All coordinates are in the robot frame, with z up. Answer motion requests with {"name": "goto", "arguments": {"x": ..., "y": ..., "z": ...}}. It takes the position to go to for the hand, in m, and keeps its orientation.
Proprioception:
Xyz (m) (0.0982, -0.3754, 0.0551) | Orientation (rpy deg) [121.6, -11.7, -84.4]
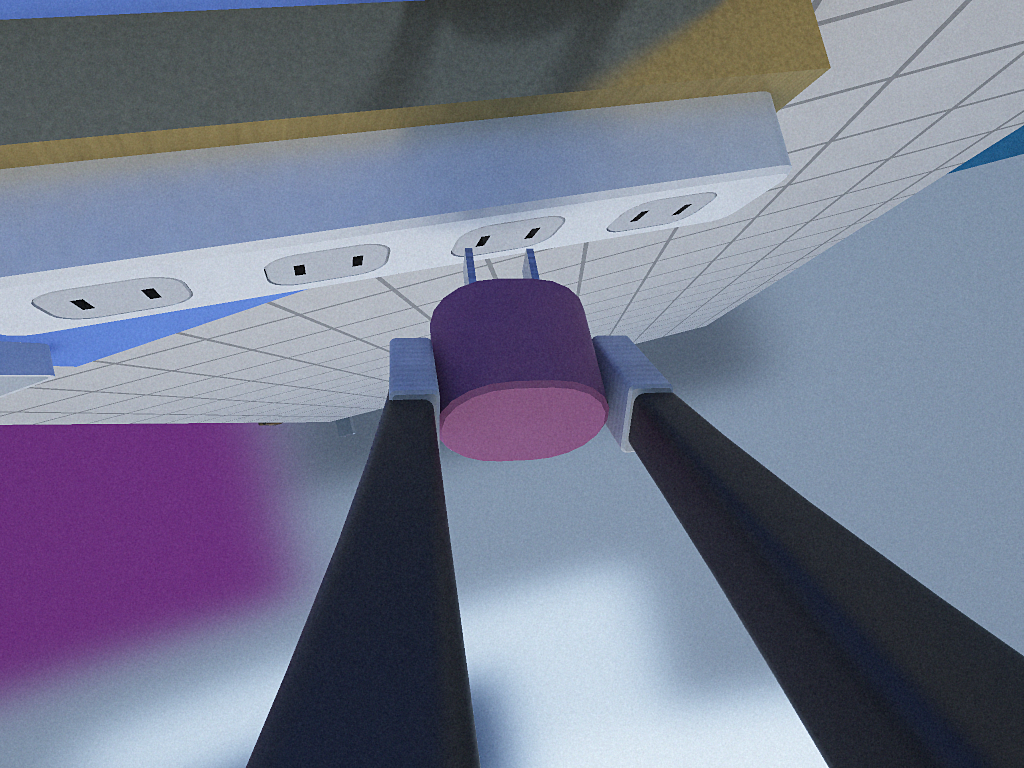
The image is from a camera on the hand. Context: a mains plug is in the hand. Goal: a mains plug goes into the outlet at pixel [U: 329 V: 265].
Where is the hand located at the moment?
(0.0982, -0.3754, 0.0551)

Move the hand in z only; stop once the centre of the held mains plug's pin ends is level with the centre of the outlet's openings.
{"name": "goto", "arguments": {"x": 0.0982, "y": -0.3754, "z": 0.0452}}

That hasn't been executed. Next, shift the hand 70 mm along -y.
{"name": "goto", "arguments": {"x": 0.0982, "y": -0.4454, "z": 0.0551}}
